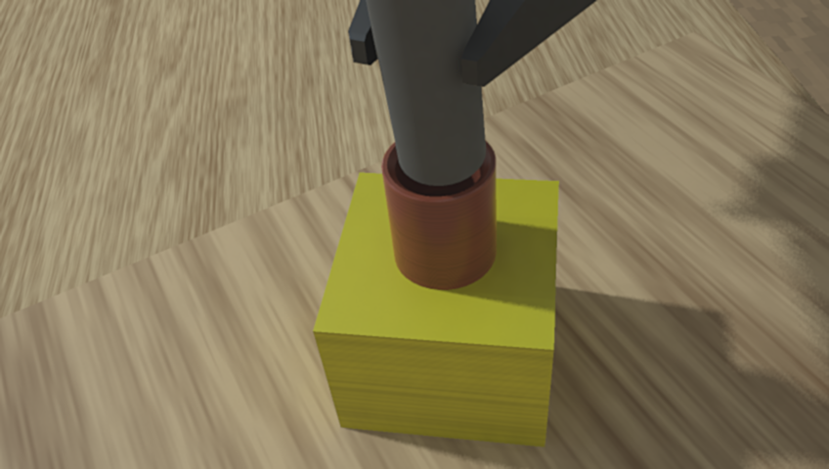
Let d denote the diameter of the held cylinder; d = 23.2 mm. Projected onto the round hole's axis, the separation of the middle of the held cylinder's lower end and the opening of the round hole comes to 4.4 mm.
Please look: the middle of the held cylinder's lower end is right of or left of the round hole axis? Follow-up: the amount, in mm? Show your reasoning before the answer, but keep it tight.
Tip at (442, 152), round hole at (438, 161)
Gap along the axis ≈ 4.4 mm
Pushed straight in, it lands at (442, 164)
Its miss has a component of 4.1 px right
Scale that way ≈ 3.73 px/mm
Offset = 4.1 / 3.73 = 1.1 mm
Final answer: Right, 1.1 mm
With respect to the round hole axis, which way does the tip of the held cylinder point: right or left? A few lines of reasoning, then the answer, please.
Tip at (442, 152)
30 mm back along its center line: (429, 63)
If it were straight, that would be at (435, 54)
The difference has a component of 6.2 px left
At about 4.28 px/mm, that's 6.2 / 4.28 = 1.4 mm
Its rear end leans asin(1.4 / 30) = 3° that way, so its tip points right
Final answer: Right
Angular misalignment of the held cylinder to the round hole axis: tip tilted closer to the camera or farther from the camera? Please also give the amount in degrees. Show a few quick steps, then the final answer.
Tip at (442, 152)
30 mm back along its center line: (429, 63)
If it were straight, that would be at (435, 54)
The difference has a component of 7.7 px closer to the camera
At about 2.41 px/mm, that's 7.7 / 2.41 = 3.2 mm
Its rear end leans asin(3.2 / 30) = 6° that way, so its tip points farther from the camera
Final answer: Farther, 6°
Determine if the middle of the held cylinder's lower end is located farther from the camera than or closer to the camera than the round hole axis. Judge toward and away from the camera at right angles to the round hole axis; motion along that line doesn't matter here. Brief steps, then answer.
Tip at (442, 152), round hole at (438, 161)
Gap along the axis ≈ 4.4 mm
Pushed straight in, it lands at (442, 164)
Its miss has a component of 4.0 px closer to the camera
Scale that way ≈ 2.45 px/mm
Offset = 4.0 / 2.45 = 1.6 mm
Final answer: Closer
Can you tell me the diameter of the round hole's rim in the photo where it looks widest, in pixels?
89 px
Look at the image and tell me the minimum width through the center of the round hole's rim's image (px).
58 px
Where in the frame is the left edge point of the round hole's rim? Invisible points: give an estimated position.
(394, 164)
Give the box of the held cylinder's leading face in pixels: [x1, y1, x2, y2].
[398, 121, 486, 185]
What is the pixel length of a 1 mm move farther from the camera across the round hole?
2.4
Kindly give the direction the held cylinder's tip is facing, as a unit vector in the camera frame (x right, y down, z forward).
[0.12, 0.60, 0.79]
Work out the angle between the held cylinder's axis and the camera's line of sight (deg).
44°
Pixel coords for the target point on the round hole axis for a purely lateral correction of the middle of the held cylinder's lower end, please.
(437, 148)
